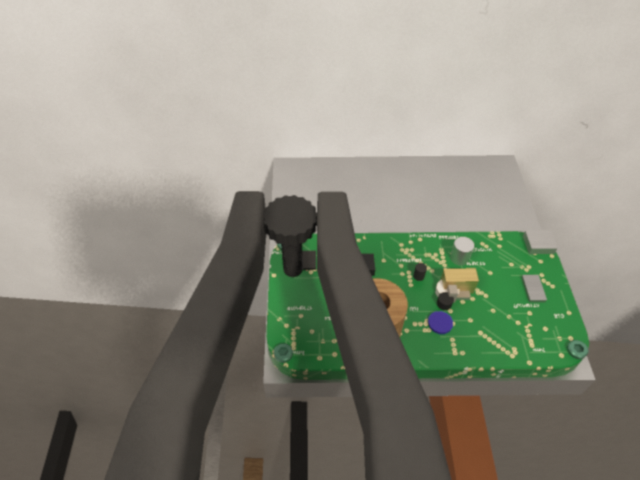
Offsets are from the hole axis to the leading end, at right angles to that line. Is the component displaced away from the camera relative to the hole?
Yes
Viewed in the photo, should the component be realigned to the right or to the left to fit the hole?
Right
